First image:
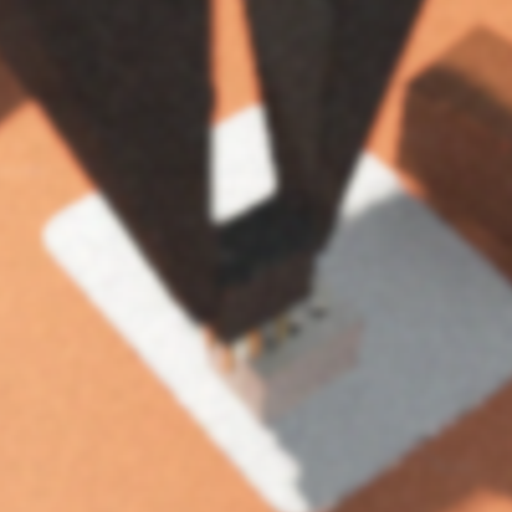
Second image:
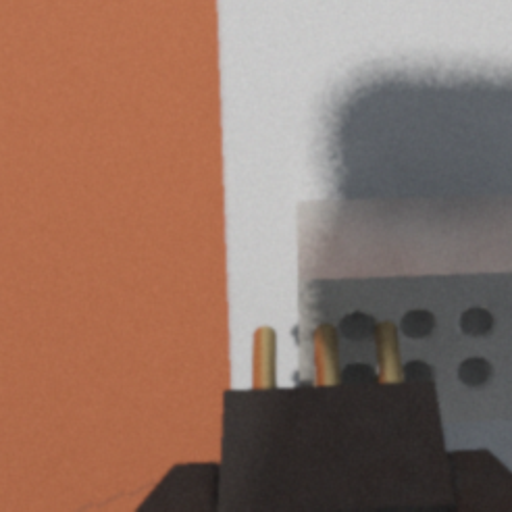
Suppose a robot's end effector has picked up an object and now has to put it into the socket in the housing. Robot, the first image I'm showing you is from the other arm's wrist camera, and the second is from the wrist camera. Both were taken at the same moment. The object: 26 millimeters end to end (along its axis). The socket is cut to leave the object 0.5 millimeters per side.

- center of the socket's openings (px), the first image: (284,317)
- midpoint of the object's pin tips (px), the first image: (244,341)
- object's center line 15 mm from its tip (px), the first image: (247,284)
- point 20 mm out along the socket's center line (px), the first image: (287,236)
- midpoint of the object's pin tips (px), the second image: (325,358)
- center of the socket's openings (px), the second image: (416,351)
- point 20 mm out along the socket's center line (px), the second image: (438,504)
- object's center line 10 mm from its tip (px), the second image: (329,433)
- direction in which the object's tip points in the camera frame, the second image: [-0.13, -0.39, 0.91]
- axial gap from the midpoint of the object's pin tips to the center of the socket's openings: 0 mm
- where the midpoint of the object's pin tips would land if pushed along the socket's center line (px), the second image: (325,355)
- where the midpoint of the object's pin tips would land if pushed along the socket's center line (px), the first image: (244,342)
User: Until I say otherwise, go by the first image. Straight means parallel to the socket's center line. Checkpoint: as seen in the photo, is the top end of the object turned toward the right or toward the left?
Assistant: right
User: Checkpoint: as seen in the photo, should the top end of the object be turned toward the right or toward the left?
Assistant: left
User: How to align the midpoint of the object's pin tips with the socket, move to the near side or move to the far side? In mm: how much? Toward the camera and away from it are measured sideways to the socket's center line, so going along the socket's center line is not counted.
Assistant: 5 mm to the far side
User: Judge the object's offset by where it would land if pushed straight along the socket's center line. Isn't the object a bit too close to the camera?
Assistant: Yes
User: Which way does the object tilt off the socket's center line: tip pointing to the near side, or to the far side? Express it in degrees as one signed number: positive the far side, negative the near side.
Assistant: 1
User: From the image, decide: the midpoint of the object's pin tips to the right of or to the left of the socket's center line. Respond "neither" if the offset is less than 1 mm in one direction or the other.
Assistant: left
